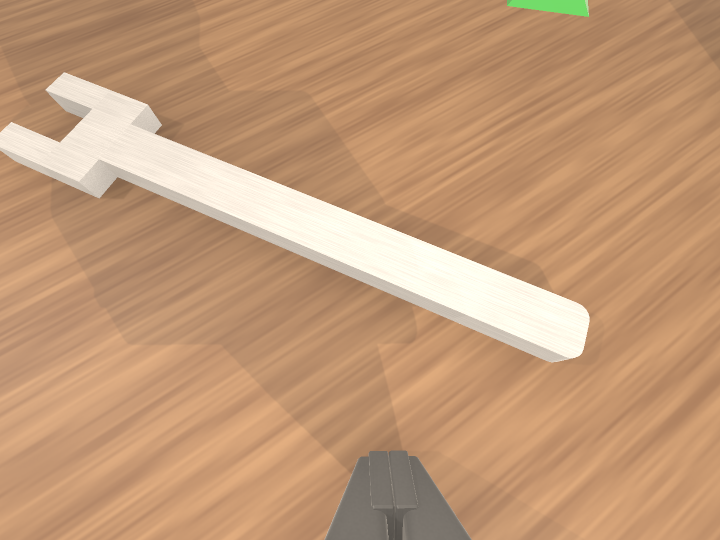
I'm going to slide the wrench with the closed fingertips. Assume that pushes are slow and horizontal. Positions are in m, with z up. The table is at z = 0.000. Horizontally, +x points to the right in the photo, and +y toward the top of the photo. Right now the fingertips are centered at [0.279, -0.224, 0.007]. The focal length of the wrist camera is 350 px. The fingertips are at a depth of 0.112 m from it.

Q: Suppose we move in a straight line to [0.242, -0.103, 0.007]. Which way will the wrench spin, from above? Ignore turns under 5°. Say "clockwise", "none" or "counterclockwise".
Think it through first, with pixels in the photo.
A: The push goes from [387, 474] to [296, 163].
In the photo, it goes mostly up.
The center of mass is at [251, 203].
The push's line passes right of the center of mass.
Pushing up, right of the center of mass, turns it counterclockwise.
Answer: counterclockwise

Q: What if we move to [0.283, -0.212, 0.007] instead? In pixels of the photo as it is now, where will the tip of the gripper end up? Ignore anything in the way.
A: [397, 432]
